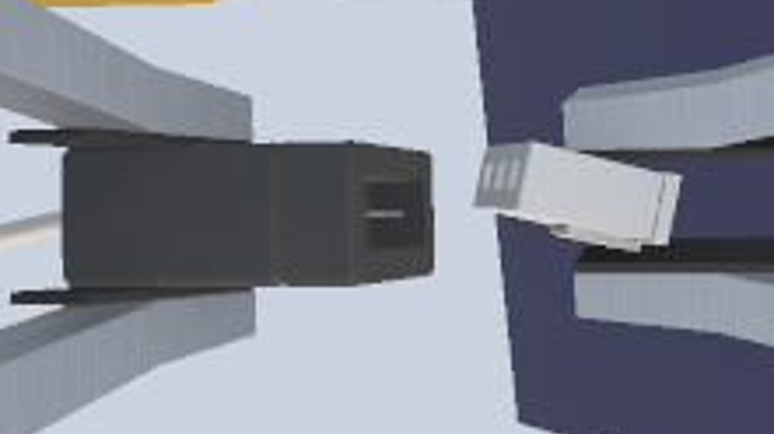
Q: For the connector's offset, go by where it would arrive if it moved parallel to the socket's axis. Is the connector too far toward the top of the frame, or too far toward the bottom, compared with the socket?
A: Too far toward the top

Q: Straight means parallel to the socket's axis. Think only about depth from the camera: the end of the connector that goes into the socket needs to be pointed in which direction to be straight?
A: Away from the camera

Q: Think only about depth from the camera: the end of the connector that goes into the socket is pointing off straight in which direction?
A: Toward the camera

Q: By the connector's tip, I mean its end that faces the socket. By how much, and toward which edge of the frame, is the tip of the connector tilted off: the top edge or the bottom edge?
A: 13° toward the top edge

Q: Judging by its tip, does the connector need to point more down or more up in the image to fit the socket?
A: down

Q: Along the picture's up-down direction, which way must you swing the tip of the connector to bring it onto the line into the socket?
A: Downward
